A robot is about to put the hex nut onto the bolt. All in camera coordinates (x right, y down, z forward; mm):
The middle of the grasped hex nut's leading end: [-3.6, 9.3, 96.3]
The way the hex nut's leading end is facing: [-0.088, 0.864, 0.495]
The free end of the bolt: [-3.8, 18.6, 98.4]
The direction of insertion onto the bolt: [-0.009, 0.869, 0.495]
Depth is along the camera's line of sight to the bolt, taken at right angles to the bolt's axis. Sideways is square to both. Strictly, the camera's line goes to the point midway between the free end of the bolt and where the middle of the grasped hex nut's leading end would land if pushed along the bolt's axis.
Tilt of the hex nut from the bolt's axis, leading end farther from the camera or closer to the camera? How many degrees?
0°
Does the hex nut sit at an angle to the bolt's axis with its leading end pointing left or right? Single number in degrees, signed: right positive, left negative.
-5
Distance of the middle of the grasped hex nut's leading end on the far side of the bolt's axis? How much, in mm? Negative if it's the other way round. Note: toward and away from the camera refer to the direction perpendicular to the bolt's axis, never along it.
3
